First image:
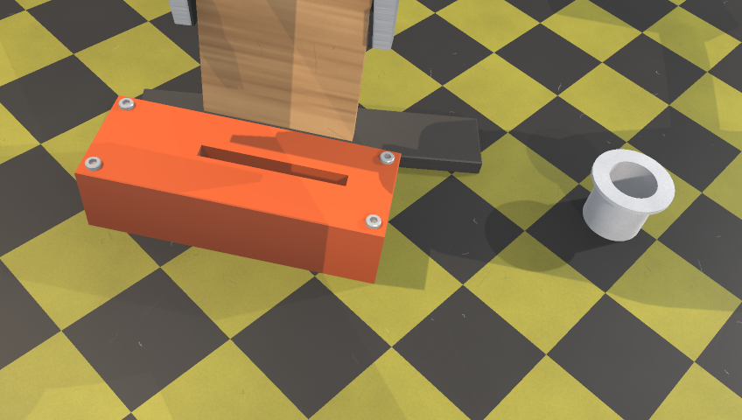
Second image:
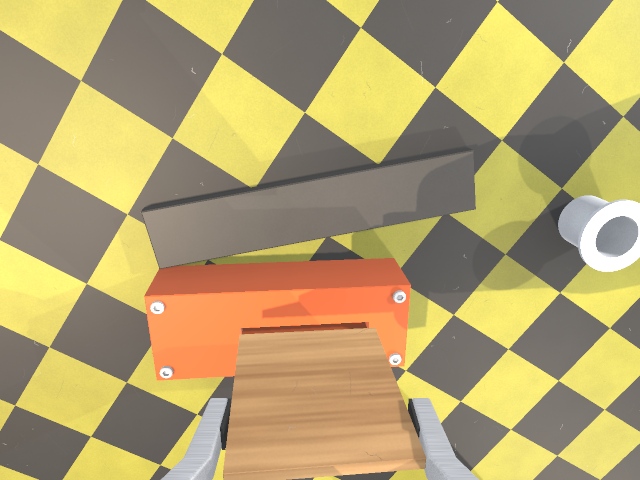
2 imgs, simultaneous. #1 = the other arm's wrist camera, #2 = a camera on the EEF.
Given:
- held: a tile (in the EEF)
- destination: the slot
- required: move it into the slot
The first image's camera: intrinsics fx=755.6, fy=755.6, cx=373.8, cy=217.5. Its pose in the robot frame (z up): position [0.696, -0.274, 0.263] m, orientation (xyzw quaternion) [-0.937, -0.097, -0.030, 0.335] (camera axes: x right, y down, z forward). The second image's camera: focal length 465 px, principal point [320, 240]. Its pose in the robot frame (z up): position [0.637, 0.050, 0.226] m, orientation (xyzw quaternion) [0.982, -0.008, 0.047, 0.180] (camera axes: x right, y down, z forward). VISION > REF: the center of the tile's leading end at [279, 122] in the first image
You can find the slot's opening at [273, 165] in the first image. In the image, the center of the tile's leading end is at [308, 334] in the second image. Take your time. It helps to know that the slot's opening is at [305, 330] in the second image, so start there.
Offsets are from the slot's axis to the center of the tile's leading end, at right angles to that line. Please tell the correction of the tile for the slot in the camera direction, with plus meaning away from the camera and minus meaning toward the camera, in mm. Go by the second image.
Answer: +8 mm

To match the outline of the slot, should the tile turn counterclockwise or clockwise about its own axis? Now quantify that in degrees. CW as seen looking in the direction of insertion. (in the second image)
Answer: 0°

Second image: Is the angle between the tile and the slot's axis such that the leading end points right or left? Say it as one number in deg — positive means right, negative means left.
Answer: 0
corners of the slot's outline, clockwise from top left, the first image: [201, 145], [348, 175], [345, 186], [196, 155]
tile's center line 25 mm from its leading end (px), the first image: [280, 74]
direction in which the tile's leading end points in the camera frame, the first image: [-0.12, 0.62, 0.77]
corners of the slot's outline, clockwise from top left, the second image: [240, 328], [369, 321], [368, 332], [241, 339]
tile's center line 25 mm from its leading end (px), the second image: [313, 369]
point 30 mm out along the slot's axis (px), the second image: [310, 368]
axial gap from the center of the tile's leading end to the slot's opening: 17 mm
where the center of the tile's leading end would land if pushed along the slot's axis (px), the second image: [305, 315]
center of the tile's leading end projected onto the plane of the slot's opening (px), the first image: [278, 151]

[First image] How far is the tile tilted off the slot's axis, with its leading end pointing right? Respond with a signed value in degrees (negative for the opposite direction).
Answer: 0
